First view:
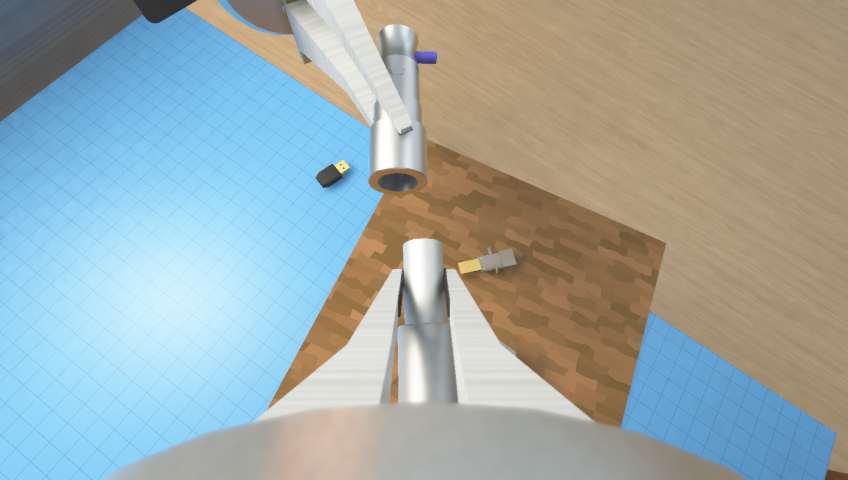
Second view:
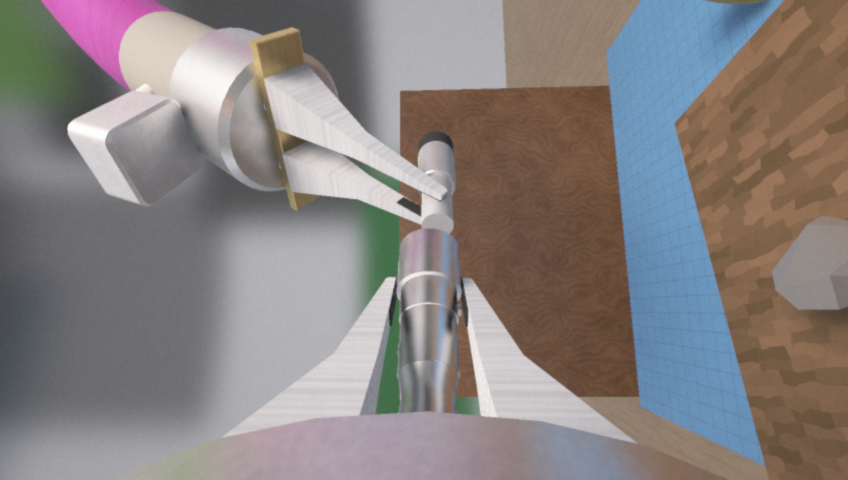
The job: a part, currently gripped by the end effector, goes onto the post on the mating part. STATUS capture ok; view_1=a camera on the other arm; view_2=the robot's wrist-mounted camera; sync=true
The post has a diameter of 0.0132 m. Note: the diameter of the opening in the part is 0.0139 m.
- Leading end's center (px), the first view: (397, 182)
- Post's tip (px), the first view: (422, 244)
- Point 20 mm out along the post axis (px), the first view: (420, 191)
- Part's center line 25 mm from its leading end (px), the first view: (397, 120)
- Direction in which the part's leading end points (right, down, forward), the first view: [0.02, 0.95, -0.32]
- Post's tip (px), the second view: (437, 225)
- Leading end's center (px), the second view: (429, 249)
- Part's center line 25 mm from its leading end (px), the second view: (428, 307)
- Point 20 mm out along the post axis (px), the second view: (438, 261)
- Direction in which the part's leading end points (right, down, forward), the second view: [0.01, -0.70, 0.72]
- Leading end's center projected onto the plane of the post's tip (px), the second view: (429, 210)
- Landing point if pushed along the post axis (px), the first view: (399, 242)
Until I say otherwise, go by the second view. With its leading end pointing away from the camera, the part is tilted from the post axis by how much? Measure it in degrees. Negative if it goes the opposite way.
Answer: -1
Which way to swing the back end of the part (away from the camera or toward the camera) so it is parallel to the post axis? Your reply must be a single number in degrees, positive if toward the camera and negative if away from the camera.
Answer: 1
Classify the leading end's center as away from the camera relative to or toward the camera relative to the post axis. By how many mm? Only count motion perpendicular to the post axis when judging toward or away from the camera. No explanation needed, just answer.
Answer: 8.0 mm toward
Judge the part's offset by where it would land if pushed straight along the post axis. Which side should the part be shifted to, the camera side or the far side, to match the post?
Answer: The far side, 8.0 mm.
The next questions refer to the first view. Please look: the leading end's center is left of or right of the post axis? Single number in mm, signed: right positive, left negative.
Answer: -7.8
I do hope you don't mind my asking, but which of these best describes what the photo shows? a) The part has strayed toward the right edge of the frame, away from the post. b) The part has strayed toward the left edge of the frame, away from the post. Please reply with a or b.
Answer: b
